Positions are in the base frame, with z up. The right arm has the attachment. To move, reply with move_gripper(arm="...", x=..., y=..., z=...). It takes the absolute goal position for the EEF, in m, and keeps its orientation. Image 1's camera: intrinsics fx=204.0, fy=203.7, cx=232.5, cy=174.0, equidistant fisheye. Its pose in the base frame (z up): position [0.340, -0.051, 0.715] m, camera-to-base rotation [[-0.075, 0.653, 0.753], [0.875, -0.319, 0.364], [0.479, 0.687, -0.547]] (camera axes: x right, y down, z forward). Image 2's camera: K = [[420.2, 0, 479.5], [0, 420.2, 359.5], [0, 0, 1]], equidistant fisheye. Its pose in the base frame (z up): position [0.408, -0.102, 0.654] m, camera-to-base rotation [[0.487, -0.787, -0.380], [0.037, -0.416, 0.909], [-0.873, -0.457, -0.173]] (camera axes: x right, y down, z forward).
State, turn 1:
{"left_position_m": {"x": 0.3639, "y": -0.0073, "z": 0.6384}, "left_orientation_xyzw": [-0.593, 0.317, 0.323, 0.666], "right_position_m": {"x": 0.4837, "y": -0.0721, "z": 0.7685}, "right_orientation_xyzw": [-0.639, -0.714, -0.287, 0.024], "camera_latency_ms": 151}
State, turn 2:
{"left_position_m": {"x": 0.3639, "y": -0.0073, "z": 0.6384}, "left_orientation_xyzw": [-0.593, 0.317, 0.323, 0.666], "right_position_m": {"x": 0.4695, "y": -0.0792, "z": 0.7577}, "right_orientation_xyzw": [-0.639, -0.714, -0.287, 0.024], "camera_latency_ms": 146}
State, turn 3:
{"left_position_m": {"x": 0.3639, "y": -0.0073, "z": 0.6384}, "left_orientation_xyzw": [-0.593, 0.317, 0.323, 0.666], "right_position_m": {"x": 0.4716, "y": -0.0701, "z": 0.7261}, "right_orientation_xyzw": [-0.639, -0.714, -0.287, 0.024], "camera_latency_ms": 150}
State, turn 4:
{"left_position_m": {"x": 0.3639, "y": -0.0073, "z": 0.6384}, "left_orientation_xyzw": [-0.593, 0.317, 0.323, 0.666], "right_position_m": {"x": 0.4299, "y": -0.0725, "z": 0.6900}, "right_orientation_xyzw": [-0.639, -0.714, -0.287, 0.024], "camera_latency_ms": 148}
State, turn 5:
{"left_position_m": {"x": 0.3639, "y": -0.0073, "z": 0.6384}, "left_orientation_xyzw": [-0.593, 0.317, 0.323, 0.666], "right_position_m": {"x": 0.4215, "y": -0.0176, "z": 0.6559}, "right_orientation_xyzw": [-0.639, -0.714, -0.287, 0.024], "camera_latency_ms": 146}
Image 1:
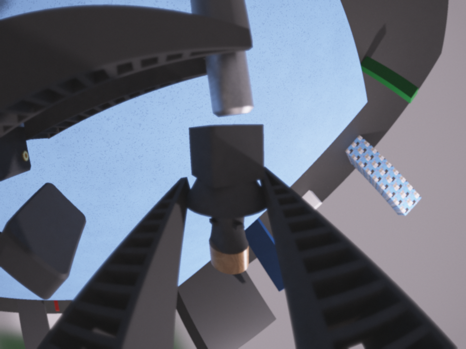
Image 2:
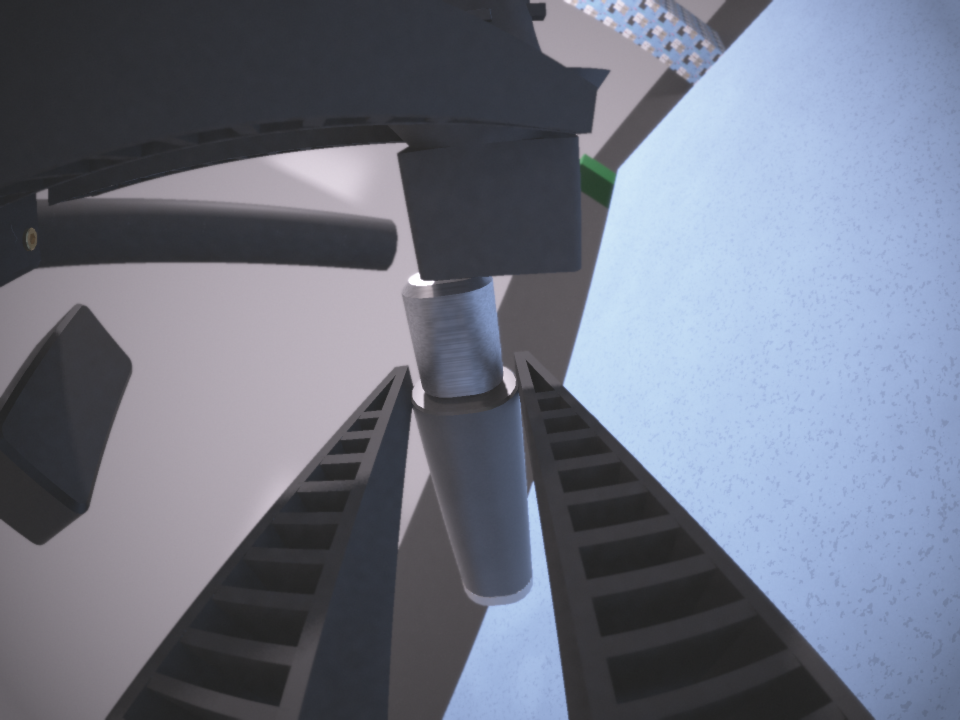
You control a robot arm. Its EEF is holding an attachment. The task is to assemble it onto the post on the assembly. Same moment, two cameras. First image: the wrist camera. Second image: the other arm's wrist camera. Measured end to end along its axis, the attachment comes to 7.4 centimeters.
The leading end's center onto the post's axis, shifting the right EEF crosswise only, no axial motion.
move_gripper(arm="right", x=0.4142, y=-0.0178, z=0.6660)
